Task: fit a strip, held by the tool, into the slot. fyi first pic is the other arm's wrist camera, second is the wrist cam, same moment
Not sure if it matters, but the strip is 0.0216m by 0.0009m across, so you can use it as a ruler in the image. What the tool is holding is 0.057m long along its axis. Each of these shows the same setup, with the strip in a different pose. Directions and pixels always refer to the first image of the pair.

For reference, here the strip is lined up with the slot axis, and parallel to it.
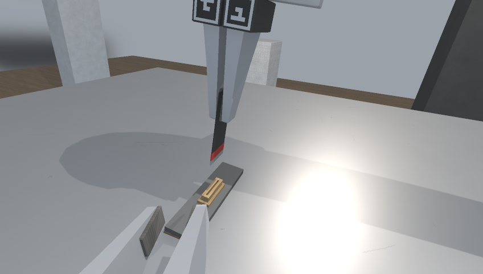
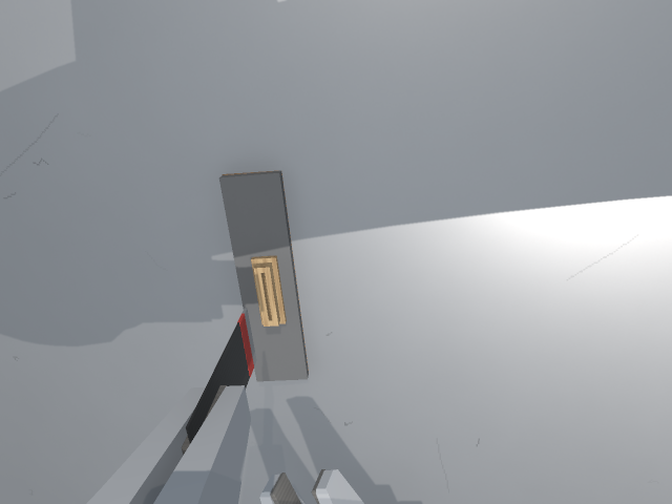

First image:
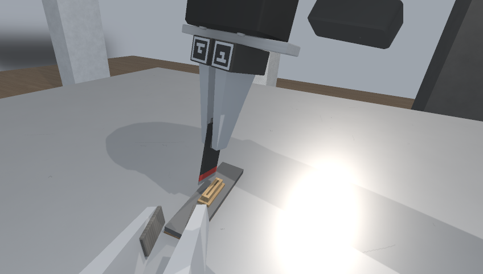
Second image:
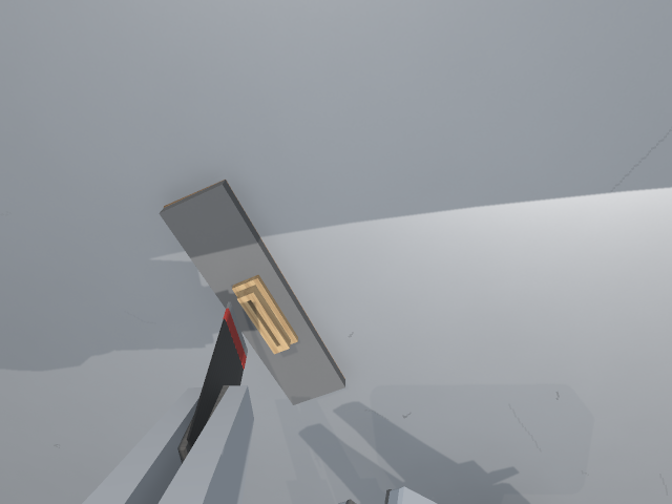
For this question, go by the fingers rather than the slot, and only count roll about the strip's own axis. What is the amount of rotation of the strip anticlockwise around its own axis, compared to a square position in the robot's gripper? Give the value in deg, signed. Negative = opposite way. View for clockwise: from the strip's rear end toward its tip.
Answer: 5
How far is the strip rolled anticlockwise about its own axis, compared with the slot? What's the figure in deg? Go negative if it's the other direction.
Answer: -14
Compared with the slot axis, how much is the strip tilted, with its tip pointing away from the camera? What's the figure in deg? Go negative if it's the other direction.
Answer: 0
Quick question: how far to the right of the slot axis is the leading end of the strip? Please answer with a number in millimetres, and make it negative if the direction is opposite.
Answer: -6
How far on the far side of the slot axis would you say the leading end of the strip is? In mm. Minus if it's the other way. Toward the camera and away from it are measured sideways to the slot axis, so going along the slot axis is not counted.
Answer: 7
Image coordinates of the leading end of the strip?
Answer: (206, 179)
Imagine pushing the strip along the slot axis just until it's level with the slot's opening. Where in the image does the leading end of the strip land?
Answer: (206, 181)
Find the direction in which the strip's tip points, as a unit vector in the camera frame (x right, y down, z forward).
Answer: [-0.20, 0.87, 0.46]

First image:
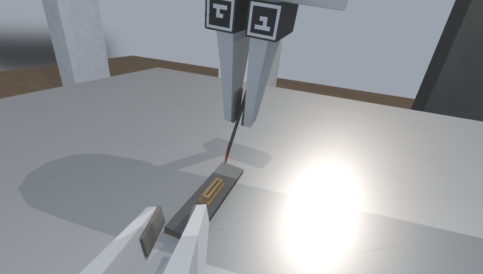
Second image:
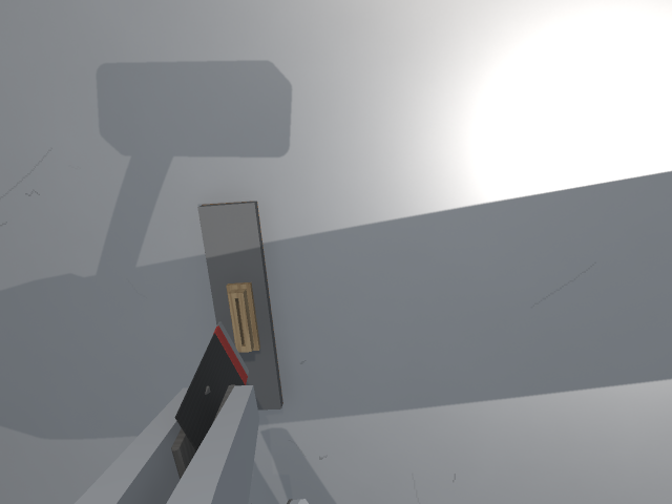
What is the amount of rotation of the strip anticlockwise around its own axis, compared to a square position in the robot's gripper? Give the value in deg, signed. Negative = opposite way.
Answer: 20
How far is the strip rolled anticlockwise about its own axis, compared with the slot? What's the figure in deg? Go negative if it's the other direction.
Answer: 20
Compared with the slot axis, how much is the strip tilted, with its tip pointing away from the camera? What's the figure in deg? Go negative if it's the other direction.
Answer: 2
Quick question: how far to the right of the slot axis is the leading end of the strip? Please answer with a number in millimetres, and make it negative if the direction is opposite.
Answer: 7
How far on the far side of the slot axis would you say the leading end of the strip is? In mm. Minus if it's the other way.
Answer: 1
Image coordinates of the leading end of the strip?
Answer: (225, 158)
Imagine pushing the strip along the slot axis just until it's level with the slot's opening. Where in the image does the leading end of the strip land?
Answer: (221, 187)
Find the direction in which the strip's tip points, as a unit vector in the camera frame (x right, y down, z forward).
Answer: [-0.28, 0.83, 0.48]

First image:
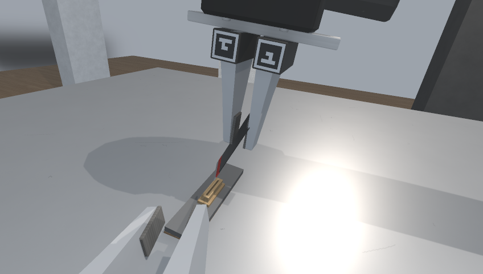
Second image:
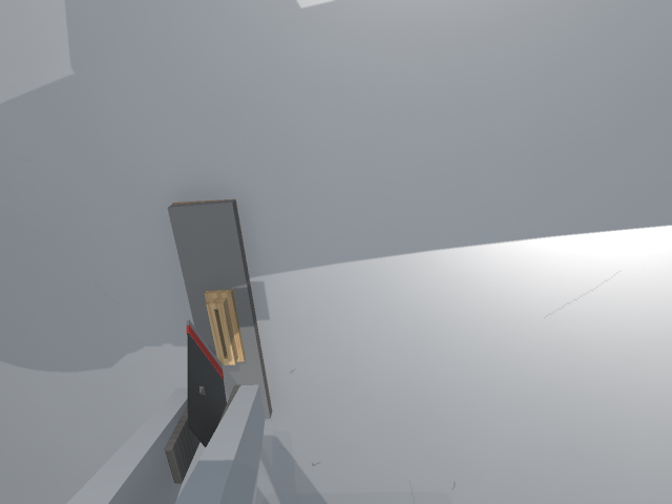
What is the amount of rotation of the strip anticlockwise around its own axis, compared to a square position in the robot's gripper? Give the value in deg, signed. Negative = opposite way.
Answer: 21
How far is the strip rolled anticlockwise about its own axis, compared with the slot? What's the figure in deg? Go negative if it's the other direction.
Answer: 21
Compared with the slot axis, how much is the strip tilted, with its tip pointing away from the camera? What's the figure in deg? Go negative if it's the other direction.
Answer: 7
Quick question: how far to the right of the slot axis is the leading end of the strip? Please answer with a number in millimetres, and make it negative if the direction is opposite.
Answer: 1
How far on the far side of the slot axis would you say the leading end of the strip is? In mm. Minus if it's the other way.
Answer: 5
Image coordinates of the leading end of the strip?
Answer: (215, 171)
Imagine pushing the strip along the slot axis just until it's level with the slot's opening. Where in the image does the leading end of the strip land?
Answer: (213, 183)
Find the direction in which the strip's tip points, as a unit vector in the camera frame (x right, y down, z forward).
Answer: [-0.48, 0.72, 0.50]

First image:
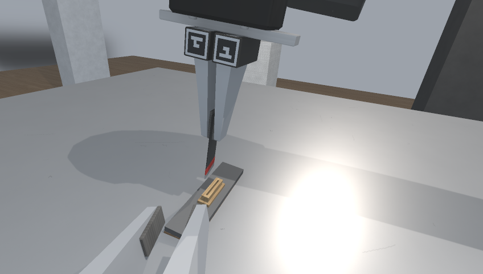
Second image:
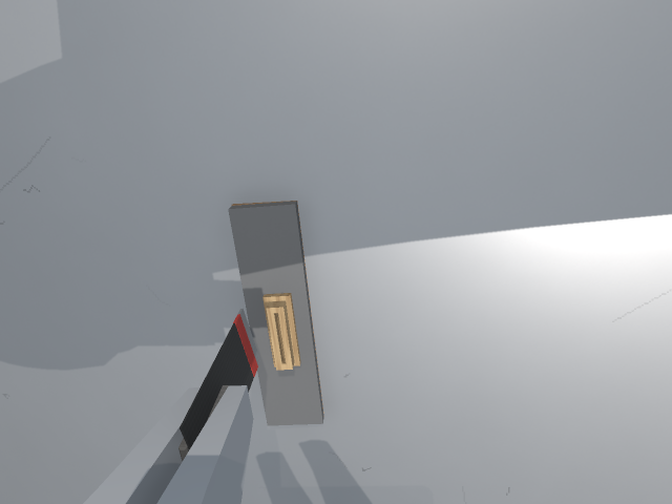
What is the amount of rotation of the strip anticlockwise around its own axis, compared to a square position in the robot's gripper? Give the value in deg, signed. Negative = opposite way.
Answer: 8
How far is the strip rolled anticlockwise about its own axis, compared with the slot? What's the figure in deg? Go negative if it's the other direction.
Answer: 8
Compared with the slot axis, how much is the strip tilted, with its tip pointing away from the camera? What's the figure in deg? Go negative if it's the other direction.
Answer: 0
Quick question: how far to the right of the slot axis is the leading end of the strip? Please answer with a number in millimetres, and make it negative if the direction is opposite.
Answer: -5
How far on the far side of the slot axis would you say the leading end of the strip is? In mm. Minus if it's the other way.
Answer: 10
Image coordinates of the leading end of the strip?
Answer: (209, 171)
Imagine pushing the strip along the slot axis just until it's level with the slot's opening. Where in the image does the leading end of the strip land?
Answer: (208, 179)
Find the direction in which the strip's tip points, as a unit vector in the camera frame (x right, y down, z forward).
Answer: [-0.16, 0.88, 0.45]

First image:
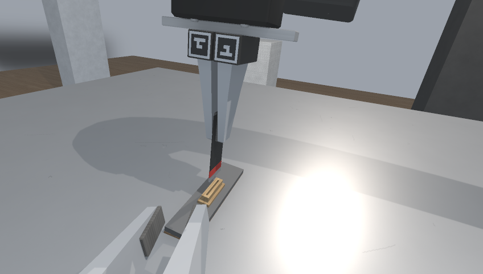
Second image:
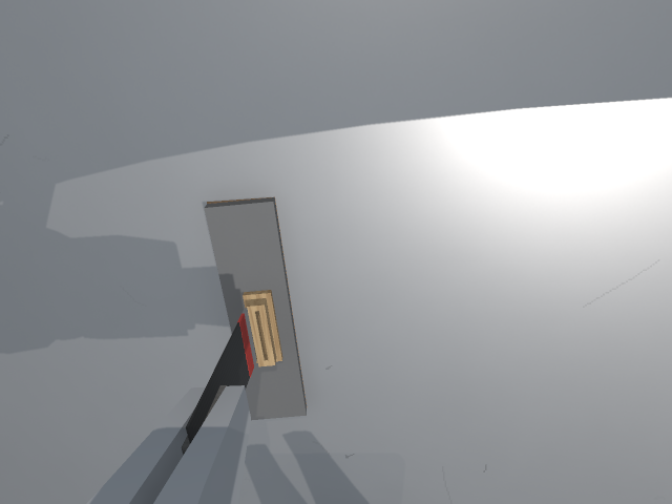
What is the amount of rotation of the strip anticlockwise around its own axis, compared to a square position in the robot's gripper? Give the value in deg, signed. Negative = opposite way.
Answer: 0
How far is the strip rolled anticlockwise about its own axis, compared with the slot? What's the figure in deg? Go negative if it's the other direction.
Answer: 0
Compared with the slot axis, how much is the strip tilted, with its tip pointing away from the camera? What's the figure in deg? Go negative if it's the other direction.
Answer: -4
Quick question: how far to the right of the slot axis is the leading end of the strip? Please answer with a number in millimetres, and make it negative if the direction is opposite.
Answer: 0
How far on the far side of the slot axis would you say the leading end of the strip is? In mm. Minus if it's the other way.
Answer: 6
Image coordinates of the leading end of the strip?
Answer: (214, 175)
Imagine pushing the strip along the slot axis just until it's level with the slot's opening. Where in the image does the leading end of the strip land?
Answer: (213, 182)
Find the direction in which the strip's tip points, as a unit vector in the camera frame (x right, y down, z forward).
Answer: [-0.11, 0.91, 0.39]
